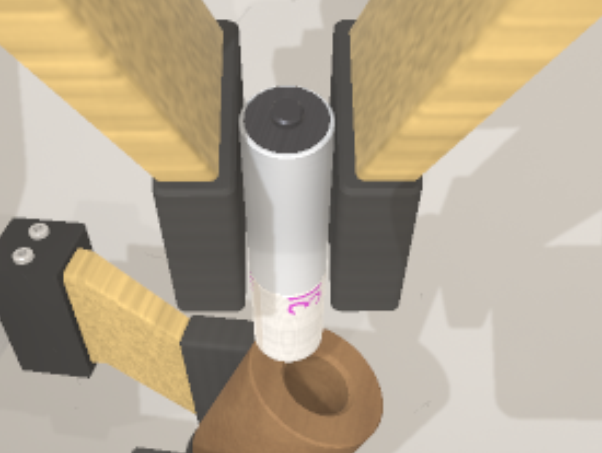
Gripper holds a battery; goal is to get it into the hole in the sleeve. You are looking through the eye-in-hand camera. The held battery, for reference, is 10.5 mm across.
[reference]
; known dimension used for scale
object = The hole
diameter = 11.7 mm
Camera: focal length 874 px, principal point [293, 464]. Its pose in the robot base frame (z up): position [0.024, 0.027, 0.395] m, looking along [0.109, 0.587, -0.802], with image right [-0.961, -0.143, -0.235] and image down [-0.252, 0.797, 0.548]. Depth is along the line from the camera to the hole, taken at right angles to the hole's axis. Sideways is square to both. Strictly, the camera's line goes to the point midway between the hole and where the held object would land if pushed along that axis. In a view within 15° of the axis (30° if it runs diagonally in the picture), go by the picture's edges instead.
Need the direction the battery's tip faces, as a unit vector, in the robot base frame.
[0.00, 0.85, -0.52]
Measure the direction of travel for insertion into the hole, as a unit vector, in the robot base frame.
[0.37, 0.89, -0.25]
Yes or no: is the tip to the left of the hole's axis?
Yes
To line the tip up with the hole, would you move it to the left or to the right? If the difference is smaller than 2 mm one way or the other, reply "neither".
Right
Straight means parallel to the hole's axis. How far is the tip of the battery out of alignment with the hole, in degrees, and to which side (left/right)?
17 degrees, right
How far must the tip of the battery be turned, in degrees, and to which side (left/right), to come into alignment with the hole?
17 degrees, left
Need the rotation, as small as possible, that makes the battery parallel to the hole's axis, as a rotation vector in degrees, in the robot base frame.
[15, -12, -19]
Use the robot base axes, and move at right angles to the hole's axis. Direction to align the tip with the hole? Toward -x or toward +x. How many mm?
-x, 7.9 mm
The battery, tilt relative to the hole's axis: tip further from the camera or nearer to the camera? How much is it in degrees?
Further, 21°
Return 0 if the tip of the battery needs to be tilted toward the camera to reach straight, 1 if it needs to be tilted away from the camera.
0
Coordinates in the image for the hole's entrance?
[319, 381]
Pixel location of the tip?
[288, 333]
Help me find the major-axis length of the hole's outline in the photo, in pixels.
72 px
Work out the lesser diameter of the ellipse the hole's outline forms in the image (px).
51 px
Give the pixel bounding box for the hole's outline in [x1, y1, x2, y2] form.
[286, 351, 350, 412]
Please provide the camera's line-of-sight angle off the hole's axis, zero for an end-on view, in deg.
45°
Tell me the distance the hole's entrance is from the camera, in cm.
14.2 cm
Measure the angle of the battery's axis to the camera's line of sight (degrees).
32°
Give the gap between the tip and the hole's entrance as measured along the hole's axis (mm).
5.5 mm
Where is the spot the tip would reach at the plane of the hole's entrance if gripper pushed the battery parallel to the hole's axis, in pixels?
[273, 353]
